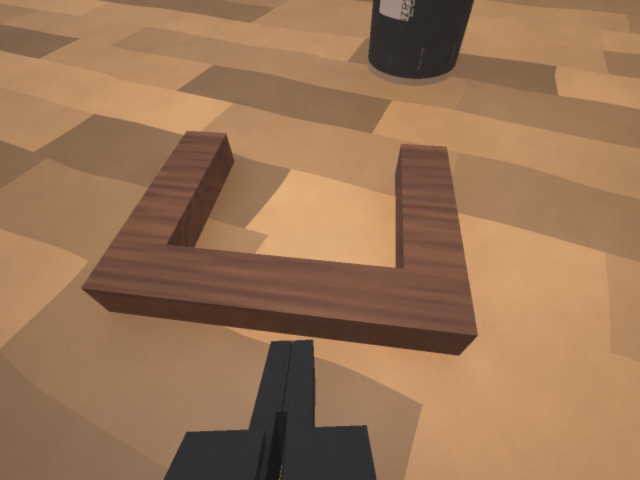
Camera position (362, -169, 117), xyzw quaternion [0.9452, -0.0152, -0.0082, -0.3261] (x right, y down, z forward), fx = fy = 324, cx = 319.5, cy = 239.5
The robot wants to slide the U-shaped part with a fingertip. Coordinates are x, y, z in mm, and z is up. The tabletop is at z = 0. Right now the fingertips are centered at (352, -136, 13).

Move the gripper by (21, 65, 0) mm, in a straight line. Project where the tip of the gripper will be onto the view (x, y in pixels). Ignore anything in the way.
(345, 209)

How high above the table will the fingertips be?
13 mm

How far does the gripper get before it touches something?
About 9 mm

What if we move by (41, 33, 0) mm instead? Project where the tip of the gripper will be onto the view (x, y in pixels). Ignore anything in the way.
(405, 268)

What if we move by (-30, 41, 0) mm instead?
(221, 257)
